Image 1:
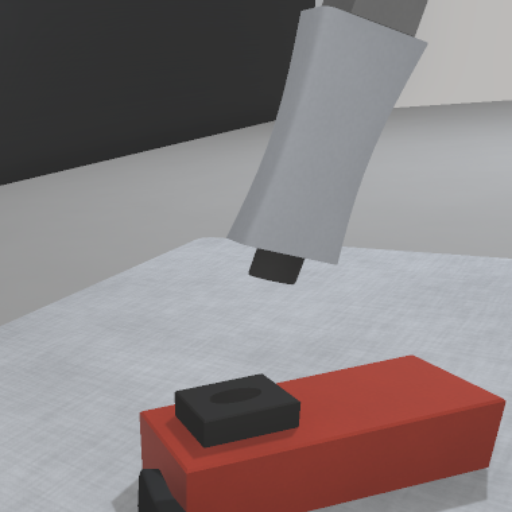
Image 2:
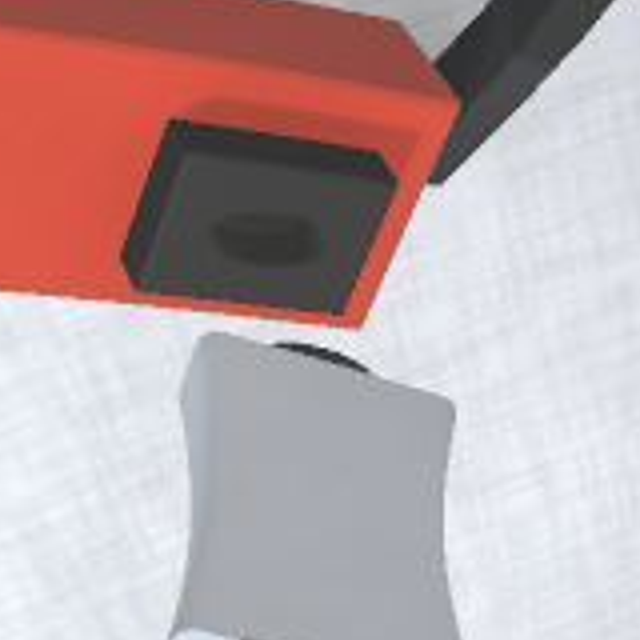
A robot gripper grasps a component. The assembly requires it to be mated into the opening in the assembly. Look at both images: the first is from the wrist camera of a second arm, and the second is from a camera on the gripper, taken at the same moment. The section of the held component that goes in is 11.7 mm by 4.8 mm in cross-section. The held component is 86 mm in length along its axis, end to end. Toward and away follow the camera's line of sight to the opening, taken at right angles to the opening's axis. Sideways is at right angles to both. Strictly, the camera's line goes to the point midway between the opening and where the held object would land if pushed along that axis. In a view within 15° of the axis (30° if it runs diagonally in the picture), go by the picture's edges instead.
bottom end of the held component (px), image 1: (271, 279)
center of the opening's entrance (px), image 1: (235, 395)
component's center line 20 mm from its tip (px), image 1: (307, 182)
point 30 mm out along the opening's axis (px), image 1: (238, 272)
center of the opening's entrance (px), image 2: (269, 238)
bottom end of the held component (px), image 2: (317, 368)
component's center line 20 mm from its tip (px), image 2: (317, 494)
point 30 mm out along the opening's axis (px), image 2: (366, 415)
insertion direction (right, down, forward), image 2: [-0.31, -0.74, 0.59]
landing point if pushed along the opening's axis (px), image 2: (228, 203)
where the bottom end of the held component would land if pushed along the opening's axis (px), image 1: (264, 396)
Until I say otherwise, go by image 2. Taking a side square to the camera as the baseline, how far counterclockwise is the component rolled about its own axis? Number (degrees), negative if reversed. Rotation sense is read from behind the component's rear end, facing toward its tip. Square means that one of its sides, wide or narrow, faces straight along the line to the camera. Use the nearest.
-19
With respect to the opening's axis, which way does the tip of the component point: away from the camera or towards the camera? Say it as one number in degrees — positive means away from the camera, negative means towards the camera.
14
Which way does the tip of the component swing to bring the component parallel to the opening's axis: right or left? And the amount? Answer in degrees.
left, 14°
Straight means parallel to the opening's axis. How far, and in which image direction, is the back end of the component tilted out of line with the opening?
14° to the left
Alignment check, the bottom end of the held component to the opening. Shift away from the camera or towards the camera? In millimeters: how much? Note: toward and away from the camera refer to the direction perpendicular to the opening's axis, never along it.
away, 6 mm
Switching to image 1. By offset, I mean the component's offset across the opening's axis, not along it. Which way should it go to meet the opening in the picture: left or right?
Left
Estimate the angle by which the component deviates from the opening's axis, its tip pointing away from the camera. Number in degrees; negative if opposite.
-10
